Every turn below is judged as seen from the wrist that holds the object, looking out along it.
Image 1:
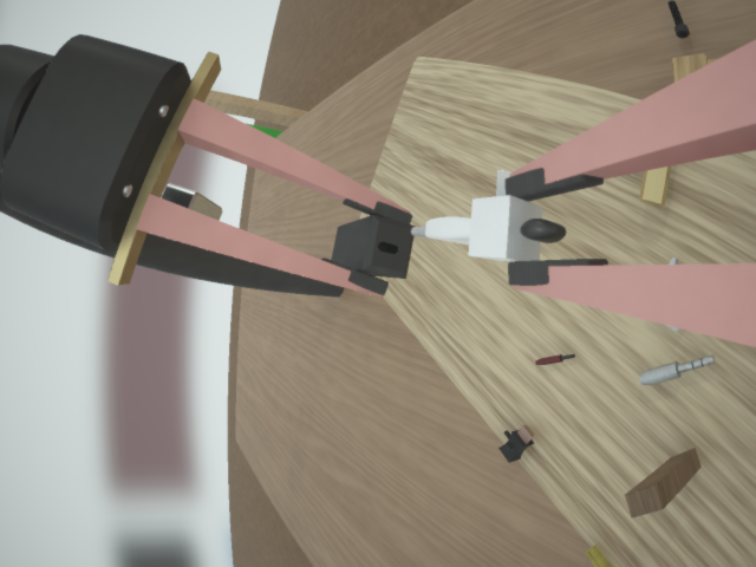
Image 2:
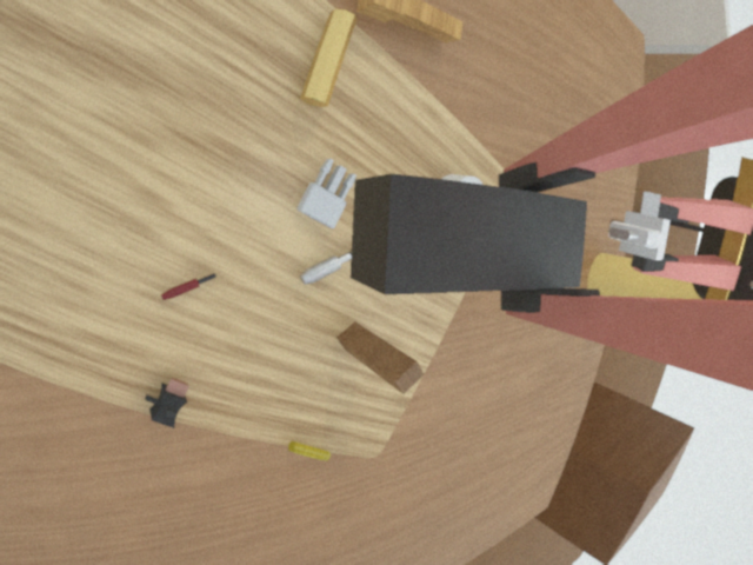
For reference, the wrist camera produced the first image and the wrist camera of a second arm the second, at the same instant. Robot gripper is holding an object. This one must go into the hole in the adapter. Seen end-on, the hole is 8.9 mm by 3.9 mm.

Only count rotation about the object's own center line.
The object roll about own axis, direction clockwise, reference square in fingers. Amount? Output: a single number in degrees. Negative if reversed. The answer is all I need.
5
